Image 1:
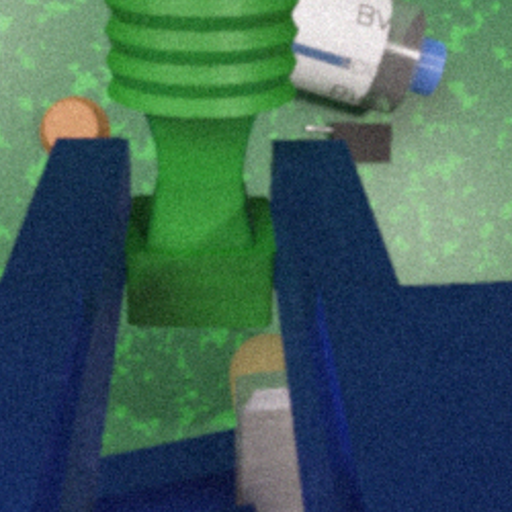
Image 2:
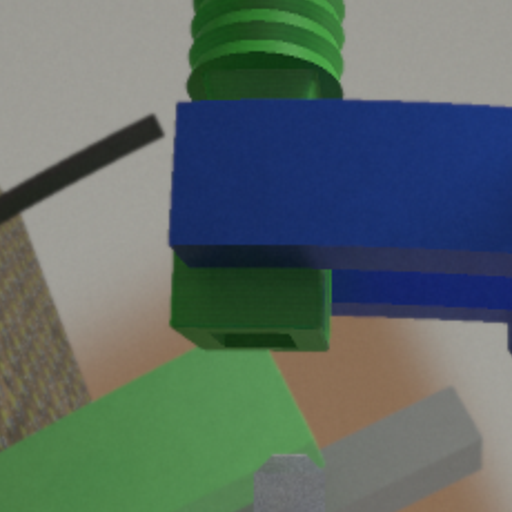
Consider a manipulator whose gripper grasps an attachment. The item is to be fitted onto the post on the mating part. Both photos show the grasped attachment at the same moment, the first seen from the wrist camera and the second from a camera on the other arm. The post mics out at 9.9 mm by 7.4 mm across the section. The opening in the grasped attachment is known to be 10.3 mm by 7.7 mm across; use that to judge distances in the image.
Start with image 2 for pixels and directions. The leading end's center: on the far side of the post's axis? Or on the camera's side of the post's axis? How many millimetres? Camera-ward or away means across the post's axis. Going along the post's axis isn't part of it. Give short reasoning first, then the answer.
Image 2: leading end at (255, 340), post at (289, 454)
Image 1: leading end at (199, 295), post at (277, 379)
Let g be the gap along the axis, d the offset away from image 2's camera, and s the offset to the right in image 2
s ≈ -3.6 mm
In image 2 it looks 11.4 mm out along the axis: 1.0 g + 0.02 d = 11.4
In image 1 it looks -9.6 mm across the axis (right is positive): 0.98 d + 0.19 s = -9.6
Solving: g = 11.6 mm, d = -9.1 mm
Answer: 9.1 mm to the camera's side
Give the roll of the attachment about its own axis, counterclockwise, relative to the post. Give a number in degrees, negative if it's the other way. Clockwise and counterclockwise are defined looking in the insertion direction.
-5
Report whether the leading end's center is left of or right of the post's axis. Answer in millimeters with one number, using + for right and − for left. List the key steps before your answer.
Leading end at (255, 340), post at (289, 454)
Gap along the axis ≈ 11.6 mm
Pushed straight on, it lands at (255, 456)
Its miss has a component of 34.1 px left
Scale that way ≈ 9.56 px/mm
Offset = 34.1 / 9.56 = 3.6 mm
Answer: -3.6
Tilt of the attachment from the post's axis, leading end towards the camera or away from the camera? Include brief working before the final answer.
Leading end at (255, 340)
30 mm back along its center line: (266, 66)
If it were straight, that would be at (256, 62)
The difference has a component of 3.6 px away from the camera
At about 3.64 px/mm, that's 3.6 / 3.64 = 1.0 mm
Its rear end leans asin(1.0 / 30) = 2° that way, so its leading end points towards the camera
Answer: towards
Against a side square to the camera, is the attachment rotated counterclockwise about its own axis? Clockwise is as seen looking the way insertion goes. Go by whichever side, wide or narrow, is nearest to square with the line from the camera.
no
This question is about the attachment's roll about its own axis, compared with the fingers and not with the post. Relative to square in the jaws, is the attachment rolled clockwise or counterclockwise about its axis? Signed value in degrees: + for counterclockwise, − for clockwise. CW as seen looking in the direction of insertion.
0
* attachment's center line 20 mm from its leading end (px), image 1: (200, 146)
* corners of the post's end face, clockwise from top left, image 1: (251, 373), (299, 368), (304, 385), (255, 390)
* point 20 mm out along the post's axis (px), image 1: (279, 243)
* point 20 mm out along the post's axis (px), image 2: (289, 274)
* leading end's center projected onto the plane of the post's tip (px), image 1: (202, 369)
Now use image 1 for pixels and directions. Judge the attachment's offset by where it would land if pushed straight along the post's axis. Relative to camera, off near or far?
Far
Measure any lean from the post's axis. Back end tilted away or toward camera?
toward
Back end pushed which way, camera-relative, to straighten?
Away from the camera.
